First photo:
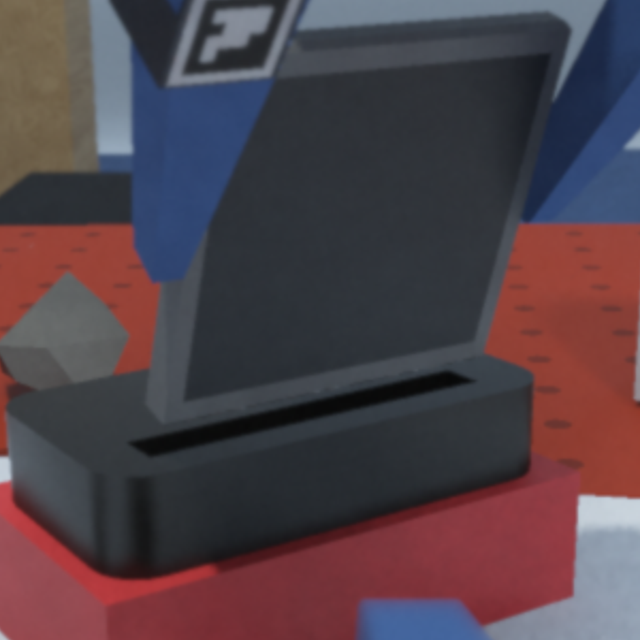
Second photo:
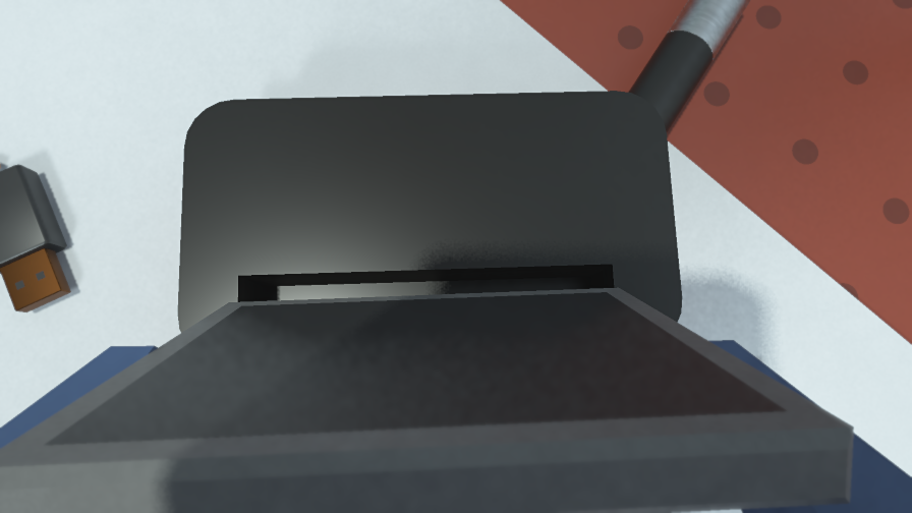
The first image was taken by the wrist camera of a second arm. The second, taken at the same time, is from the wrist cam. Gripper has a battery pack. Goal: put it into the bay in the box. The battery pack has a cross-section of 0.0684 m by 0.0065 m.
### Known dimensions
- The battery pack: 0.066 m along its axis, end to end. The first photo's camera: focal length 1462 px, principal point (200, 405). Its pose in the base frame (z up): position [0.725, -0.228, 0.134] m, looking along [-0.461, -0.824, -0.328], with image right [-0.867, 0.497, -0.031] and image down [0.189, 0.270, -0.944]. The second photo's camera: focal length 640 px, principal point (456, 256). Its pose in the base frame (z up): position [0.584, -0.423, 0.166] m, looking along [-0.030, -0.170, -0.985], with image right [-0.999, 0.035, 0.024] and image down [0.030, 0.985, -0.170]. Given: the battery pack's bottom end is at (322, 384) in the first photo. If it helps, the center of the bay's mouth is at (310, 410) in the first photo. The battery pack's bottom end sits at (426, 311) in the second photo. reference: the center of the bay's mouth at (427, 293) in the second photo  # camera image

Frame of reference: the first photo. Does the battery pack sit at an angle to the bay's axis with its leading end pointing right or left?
Left

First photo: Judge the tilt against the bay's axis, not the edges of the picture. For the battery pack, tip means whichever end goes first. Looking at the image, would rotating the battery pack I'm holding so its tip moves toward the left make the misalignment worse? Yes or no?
Yes

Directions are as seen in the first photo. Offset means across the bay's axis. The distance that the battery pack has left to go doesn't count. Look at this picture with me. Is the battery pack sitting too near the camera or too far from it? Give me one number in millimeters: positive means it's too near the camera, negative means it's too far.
+3.4 mm

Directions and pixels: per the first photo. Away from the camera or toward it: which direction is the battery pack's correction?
Away from the camera.

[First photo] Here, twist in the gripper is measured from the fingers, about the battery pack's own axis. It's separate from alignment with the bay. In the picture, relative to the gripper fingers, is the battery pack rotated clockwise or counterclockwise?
It's rotated counterclockwise.

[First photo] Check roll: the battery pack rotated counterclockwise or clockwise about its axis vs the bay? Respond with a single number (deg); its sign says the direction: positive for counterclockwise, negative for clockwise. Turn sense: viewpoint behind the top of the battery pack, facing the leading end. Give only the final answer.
0

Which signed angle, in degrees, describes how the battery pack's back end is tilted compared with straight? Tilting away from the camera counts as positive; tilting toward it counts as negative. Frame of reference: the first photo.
-14°

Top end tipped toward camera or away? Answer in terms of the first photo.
toward
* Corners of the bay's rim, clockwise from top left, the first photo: (125, 442), (448, 369), (478, 381), (149, 458)
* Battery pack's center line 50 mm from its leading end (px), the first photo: (375, 123)
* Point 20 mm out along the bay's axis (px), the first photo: (309, 304)
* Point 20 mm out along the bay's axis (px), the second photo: (425, 278)
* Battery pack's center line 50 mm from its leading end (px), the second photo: (425, 416)
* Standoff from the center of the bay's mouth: 0.0062 m
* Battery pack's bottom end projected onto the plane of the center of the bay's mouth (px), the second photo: (427, 314)
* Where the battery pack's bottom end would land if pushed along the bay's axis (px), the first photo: (322, 416)

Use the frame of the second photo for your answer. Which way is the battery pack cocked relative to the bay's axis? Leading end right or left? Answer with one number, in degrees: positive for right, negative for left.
-1

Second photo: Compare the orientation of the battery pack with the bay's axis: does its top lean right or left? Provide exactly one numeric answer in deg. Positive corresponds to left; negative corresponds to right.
-1
